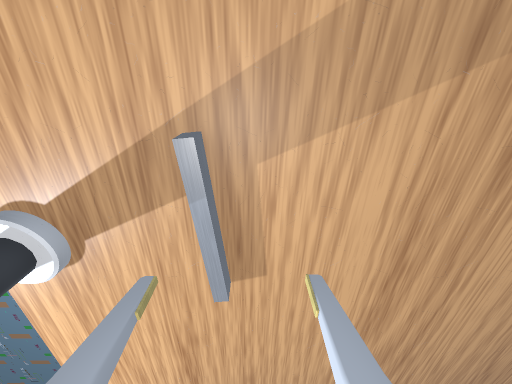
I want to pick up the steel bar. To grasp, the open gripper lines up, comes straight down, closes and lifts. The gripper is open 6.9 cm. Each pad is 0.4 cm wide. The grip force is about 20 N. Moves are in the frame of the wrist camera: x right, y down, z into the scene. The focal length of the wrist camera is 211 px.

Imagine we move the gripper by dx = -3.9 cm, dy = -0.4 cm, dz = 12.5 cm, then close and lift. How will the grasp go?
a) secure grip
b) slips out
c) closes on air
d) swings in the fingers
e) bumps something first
a

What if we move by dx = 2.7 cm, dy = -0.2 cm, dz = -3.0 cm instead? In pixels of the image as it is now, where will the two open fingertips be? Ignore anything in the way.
[196, 311] and [408, 308]

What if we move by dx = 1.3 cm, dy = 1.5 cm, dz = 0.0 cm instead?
[185, 311] and [332, 309]
